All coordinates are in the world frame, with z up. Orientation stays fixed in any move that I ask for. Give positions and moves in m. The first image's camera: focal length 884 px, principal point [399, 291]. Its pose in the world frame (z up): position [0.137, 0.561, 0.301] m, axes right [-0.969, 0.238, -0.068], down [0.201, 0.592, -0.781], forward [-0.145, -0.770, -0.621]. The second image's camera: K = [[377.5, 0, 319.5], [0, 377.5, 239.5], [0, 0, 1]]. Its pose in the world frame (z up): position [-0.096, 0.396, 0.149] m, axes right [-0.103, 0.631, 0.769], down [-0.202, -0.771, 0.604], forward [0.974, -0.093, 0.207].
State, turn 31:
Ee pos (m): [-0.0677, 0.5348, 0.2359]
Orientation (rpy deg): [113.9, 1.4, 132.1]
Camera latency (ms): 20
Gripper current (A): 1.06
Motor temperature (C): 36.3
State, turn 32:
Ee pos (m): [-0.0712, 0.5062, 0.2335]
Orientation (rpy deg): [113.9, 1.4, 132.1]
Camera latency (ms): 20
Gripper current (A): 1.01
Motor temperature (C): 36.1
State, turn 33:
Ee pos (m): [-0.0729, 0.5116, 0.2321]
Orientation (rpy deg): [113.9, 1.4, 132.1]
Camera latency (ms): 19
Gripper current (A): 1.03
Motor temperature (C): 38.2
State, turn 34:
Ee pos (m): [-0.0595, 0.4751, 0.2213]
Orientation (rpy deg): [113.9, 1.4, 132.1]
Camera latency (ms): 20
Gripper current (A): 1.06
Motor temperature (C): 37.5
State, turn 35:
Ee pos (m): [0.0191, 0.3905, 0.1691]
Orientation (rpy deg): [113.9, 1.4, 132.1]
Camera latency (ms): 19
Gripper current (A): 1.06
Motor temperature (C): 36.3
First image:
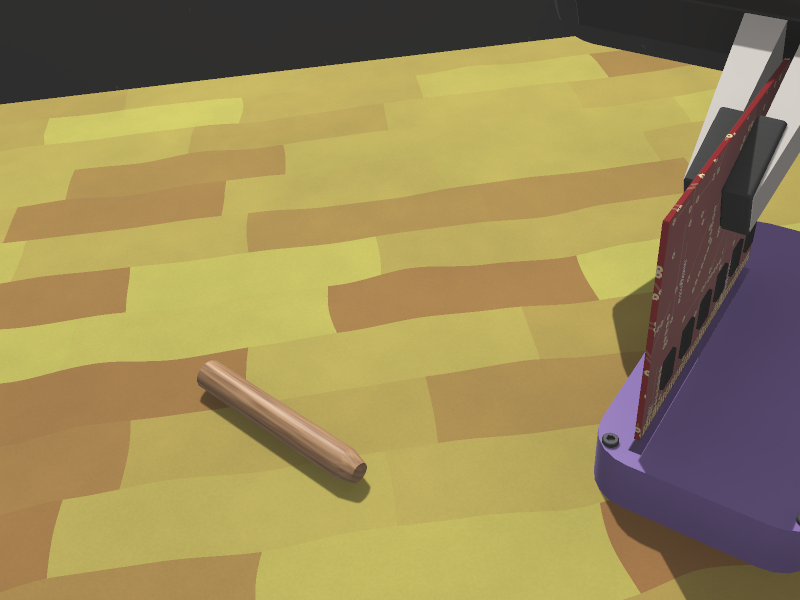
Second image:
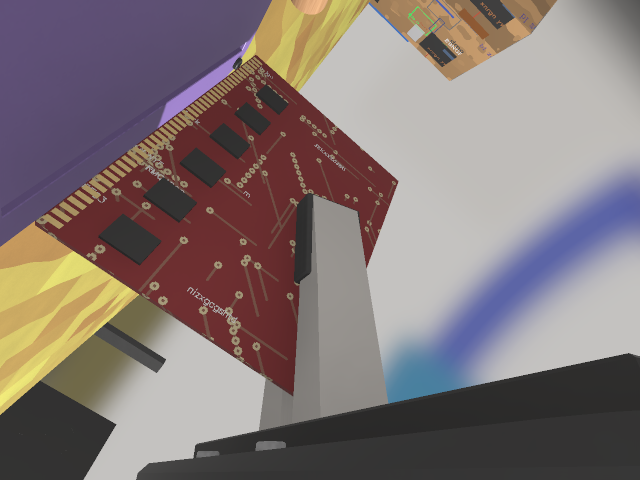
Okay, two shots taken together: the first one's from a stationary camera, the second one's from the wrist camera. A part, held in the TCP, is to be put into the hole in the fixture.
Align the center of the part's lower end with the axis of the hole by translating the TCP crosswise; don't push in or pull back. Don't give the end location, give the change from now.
[-0.0006, -0.0005, 0.0000]

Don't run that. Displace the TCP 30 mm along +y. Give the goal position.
[0.0191, 0.4205, 0.1691]
